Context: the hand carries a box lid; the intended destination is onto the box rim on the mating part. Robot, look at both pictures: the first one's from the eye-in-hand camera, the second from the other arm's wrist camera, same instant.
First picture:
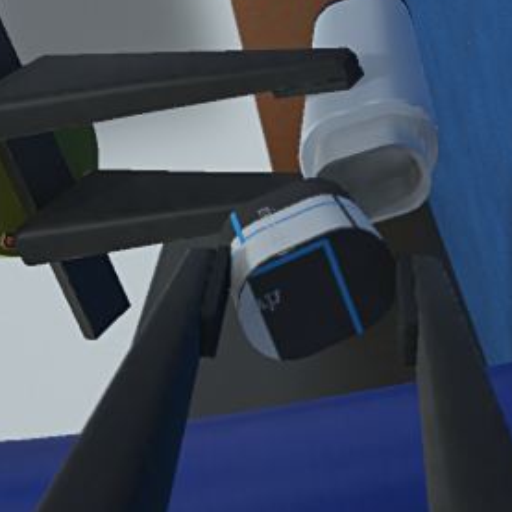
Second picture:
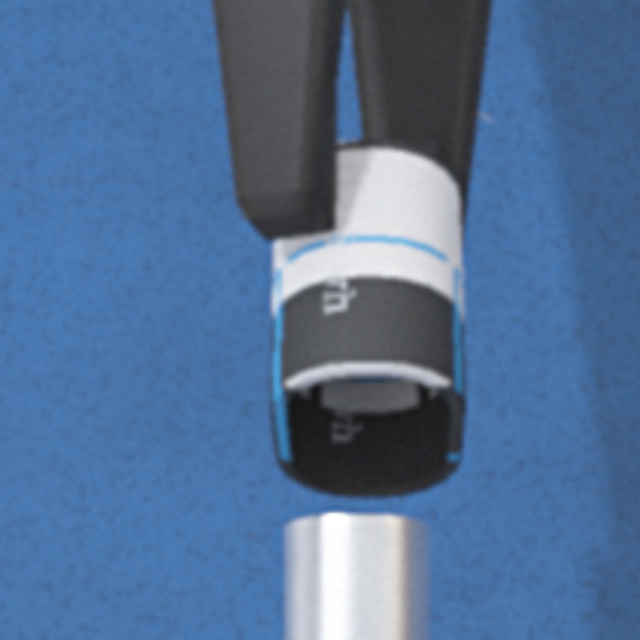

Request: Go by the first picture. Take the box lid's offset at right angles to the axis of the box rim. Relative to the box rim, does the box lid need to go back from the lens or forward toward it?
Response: Forward toward the lens, 7 mm.

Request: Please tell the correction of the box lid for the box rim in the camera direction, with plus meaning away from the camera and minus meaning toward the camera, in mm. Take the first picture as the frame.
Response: -7 mm

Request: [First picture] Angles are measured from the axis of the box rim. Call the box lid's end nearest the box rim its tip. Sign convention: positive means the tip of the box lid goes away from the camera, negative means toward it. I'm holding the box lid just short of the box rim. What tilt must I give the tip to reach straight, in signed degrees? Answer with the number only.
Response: -6

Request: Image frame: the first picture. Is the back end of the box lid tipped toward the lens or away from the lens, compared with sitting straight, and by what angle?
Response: Toward the lens, 6°

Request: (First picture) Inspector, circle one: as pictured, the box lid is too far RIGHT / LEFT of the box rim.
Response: Left

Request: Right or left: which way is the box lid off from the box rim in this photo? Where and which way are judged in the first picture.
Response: It's off to the left.

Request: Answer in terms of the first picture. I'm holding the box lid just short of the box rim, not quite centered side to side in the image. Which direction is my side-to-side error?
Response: Leftward.

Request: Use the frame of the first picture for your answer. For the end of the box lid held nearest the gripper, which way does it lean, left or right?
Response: right

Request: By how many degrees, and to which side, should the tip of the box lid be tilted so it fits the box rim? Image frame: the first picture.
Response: 15° to the right

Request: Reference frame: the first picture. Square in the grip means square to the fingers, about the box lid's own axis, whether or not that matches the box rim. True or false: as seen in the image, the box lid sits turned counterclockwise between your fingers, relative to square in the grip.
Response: True

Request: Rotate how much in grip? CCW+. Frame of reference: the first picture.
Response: -22°
